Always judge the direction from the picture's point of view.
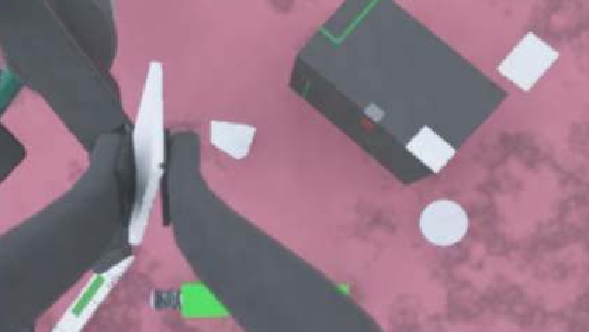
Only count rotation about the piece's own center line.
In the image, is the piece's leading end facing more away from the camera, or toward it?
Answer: Away
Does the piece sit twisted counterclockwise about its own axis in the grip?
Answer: No
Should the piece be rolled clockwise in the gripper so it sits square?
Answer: No
